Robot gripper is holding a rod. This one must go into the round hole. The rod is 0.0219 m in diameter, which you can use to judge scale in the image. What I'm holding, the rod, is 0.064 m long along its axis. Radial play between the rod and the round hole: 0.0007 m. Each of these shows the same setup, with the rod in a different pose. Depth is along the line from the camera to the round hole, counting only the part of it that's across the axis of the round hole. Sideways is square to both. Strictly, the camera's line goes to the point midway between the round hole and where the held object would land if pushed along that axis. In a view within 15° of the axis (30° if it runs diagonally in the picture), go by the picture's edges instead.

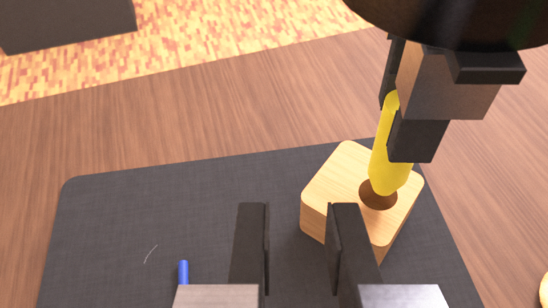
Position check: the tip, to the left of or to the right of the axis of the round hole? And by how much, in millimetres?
1.6 mm right
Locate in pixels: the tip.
(383,187)
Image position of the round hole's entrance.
(378,193)
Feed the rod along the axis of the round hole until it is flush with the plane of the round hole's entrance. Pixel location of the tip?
(380,195)
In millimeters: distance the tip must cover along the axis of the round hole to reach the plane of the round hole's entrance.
9.0 mm

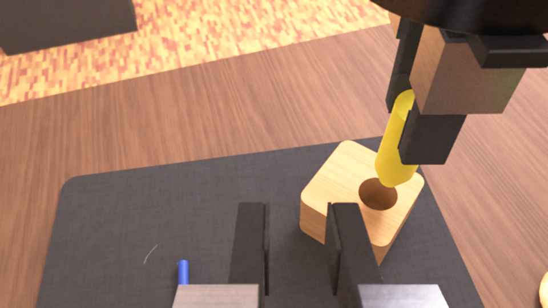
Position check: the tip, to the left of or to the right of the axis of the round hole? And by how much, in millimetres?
3.3 mm right
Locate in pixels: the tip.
(389,178)
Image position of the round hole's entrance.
(378,193)
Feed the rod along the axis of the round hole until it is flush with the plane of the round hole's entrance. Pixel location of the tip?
(385,188)
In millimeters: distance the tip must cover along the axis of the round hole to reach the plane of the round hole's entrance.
10.9 mm

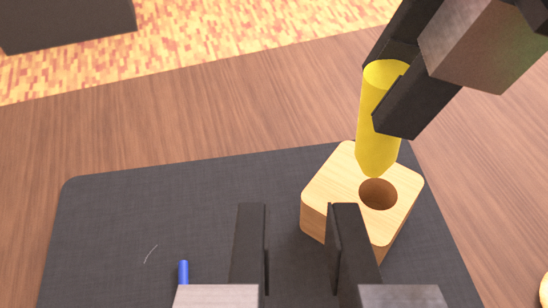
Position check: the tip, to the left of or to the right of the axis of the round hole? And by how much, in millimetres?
6.8 mm left
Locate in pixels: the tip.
(372,169)
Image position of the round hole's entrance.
(378,193)
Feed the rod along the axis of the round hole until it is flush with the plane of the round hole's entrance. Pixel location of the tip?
(365,194)
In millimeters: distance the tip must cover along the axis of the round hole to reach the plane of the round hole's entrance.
25.4 mm

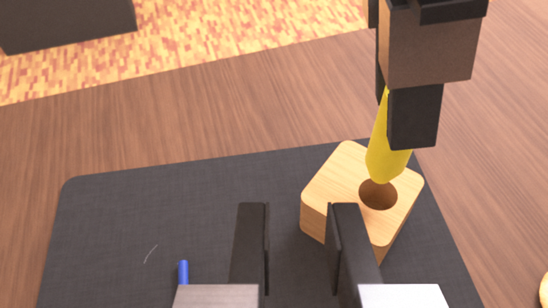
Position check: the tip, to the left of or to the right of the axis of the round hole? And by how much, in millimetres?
2.1 mm left
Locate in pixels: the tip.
(380,175)
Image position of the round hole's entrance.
(378,193)
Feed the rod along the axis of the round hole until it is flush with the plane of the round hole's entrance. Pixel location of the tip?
(375,189)
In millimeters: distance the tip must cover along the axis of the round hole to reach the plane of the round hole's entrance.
14.9 mm

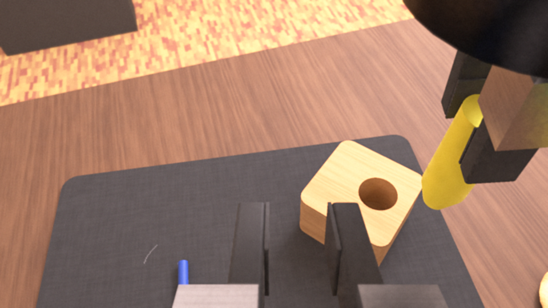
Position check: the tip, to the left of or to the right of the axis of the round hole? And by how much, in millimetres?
28.6 mm right
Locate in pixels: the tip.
(434,199)
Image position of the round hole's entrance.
(378,193)
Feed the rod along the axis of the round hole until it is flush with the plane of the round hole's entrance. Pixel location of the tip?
(421,222)
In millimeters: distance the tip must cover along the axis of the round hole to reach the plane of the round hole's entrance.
25.3 mm

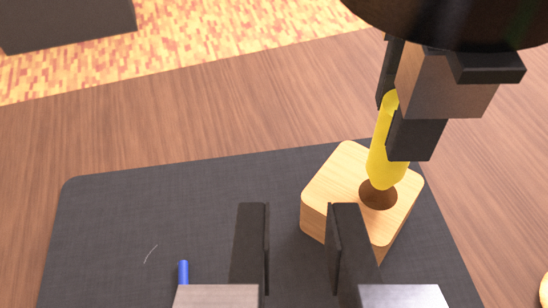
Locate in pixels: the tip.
(380,181)
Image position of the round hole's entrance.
(378,193)
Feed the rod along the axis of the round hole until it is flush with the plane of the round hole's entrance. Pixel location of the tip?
(378,188)
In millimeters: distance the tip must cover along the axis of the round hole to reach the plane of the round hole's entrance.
7.3 mm

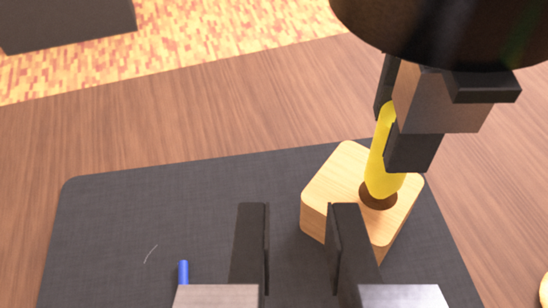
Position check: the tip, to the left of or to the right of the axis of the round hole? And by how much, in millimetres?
0.0 mm
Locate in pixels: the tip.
(379,190)
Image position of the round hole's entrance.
(378,193)
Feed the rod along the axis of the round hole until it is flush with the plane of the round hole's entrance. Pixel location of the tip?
(378,193)
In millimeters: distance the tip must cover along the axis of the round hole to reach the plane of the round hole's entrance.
3.5 mm

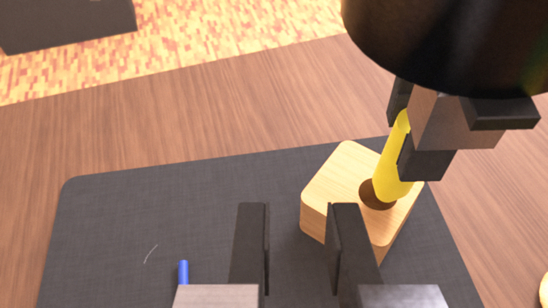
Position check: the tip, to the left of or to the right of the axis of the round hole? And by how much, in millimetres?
4.1 mm right
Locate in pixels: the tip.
(385,193)
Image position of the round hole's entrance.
(378,193)
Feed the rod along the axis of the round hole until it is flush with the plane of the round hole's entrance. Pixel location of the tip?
(385,195)
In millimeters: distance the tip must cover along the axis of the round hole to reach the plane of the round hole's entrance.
1.7 mm
